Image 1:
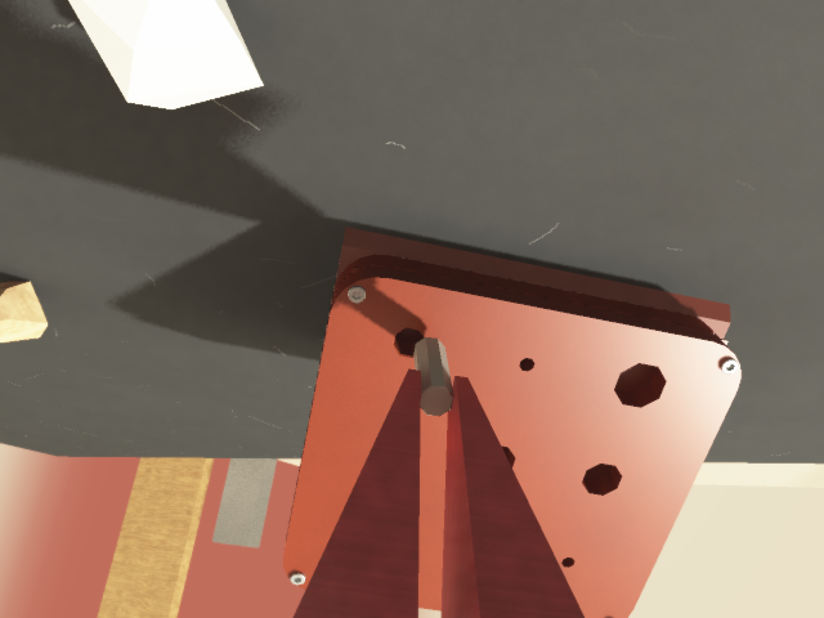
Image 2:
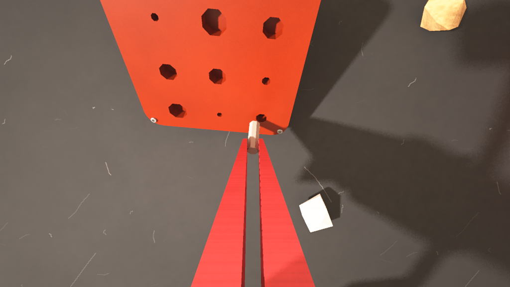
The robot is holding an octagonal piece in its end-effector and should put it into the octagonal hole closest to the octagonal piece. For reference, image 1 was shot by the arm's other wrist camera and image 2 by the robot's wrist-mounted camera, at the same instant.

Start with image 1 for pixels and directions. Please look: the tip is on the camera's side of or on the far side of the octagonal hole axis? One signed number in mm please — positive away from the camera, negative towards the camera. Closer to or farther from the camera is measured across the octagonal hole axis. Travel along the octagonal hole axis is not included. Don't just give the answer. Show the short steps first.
Image 1: tip at (429, 350), octagonal hole at (409, 342)
Image 2: tip at (254, 124), octagonal hole at (261, 118)
Let g be the gap along the axis, d the offset away from image 1's camera, and s the offset to the right in image 1
s ≈ 4.8 mm
In image 1 it looks 2.1 mm out along the axis: 0.46 g + 0.89 d - 0.03 s = 2.1
In image 2 it looks 4.4 mm out along the axis: 0.65 g - 0.74 d + 0.17 s = 4.4
Solving: g = 5.3 mm, d = -0.2 mm
Final answer: -0.2
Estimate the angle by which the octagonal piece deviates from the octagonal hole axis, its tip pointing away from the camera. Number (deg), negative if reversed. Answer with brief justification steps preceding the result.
If it were straight, the octagonal piece would be seen about 28° from end-on
It's seen about 26° from end-on
Its back end leans 28 - 26 = 2° towards the camera, so its tip points away from the camera
Final answer: +2
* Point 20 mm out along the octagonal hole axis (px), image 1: (411, 382)
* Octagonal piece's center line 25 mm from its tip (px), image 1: (436, 401)
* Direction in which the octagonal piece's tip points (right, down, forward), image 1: [-0.04, -0.38, 0.92]
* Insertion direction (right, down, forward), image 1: [-0.02, -0.42, 0.91]
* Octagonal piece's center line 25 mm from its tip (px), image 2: (252, 150)
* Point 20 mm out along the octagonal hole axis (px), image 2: (260, 137)
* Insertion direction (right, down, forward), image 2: [0.06, -0.74, 0.67]
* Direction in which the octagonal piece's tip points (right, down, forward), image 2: [0.06, -0.76, 0.64]
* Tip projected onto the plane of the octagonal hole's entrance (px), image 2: (255, 119)
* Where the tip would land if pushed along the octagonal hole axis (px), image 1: (428, 340)
